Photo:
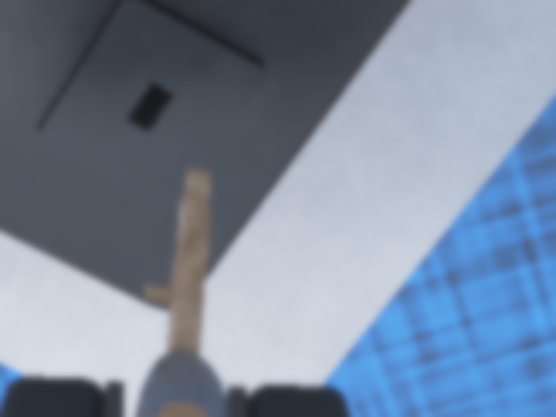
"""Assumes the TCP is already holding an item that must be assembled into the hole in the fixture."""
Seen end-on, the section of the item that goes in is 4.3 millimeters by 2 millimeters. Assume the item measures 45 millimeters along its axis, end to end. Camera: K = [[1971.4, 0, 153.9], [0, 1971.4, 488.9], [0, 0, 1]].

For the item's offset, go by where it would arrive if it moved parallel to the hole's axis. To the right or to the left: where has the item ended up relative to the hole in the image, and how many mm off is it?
To the right, 4.1 mm

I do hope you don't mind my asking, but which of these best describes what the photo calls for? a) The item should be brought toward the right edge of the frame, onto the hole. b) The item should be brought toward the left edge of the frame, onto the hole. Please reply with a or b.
b

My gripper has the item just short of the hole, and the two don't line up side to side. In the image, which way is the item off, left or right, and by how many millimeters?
Right, 4.1 mm

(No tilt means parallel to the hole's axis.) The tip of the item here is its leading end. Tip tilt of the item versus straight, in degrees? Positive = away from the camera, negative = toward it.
-6°

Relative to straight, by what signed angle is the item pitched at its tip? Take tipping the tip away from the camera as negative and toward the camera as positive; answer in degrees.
+6°

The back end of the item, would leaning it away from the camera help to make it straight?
No

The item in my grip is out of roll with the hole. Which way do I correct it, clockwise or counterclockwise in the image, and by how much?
Clockwise, by 21°.

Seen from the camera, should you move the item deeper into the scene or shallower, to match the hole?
Deeper

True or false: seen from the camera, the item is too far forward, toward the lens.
True

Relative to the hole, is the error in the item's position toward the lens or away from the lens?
Toward the lens

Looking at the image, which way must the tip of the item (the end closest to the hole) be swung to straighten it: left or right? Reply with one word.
left
